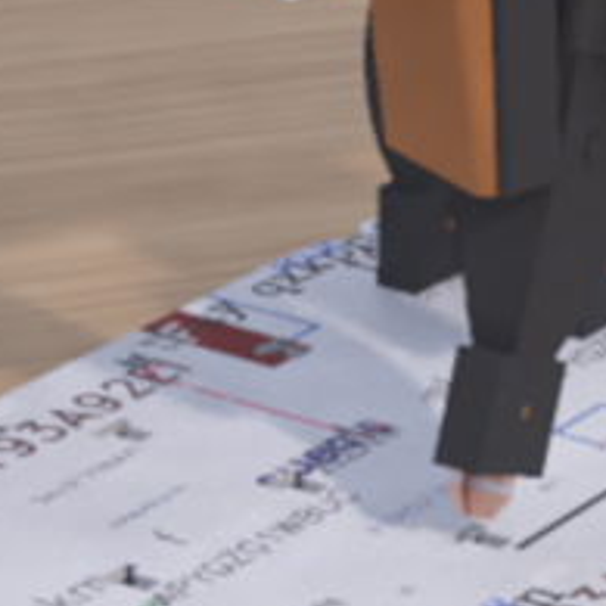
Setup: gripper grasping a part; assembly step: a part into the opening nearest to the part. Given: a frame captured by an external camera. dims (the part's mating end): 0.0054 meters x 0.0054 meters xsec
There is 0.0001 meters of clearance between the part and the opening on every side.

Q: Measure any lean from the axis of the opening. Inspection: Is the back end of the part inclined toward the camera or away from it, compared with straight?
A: The back end is inclined 18° away from the camera.
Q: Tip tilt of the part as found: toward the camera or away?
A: As found, the tip is tilted 18° toward the camera.
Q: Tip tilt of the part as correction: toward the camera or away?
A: As correction, the tip should be tilted 18° away from the camera.
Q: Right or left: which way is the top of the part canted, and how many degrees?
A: Right, 11 degrees
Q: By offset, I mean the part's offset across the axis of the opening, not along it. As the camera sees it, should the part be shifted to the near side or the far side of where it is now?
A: the far side
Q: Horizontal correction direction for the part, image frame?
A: right
